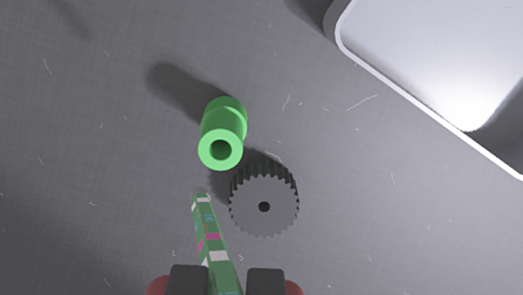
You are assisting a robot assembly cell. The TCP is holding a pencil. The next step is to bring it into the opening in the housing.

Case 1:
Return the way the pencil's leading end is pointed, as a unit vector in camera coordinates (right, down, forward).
[-0.22, -0.04, 0.98]
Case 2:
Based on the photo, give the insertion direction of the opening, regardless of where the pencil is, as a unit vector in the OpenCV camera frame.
[-0.05, -0.29, 0.96]
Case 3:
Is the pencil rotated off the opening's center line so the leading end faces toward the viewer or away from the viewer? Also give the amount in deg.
Away, 16°
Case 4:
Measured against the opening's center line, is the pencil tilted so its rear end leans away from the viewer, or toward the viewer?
Toward
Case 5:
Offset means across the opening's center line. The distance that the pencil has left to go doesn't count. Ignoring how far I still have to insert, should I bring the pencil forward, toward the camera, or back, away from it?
I should bring it back.
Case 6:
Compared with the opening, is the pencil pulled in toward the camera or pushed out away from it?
Pulled in
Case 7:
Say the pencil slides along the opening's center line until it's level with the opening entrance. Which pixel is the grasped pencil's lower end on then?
[210, 145]
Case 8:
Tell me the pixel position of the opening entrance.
[220, 150]
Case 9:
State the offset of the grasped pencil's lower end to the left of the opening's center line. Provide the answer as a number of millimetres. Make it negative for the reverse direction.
5.4
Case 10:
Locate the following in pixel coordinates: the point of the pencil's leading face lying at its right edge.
[206, 196]
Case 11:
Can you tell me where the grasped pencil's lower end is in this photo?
[199, 195]
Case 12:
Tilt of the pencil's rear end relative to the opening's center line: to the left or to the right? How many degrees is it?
Right, 6°
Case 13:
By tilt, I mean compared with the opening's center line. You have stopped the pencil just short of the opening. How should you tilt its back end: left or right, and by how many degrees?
Left, 6°
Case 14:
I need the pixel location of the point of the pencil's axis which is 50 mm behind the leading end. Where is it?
[208, 231]
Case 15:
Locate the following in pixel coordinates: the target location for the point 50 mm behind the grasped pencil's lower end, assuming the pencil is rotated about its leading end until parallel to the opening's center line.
[181, 273]
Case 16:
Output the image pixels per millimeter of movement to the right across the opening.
2.0
